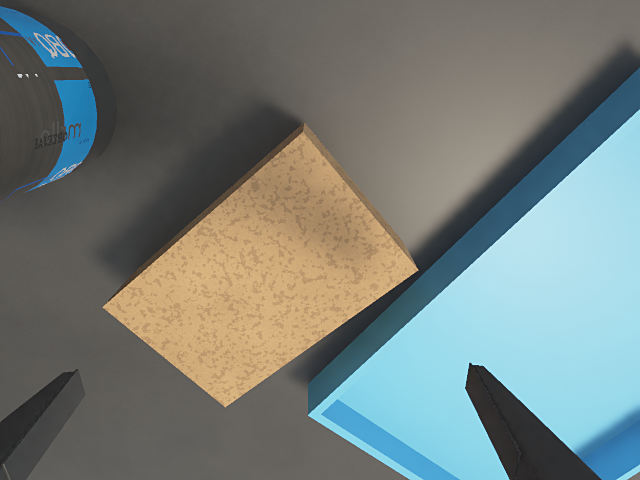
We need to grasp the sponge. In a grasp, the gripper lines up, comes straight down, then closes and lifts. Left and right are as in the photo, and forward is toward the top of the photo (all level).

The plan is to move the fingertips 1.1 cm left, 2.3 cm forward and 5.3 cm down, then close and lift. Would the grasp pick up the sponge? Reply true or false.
false
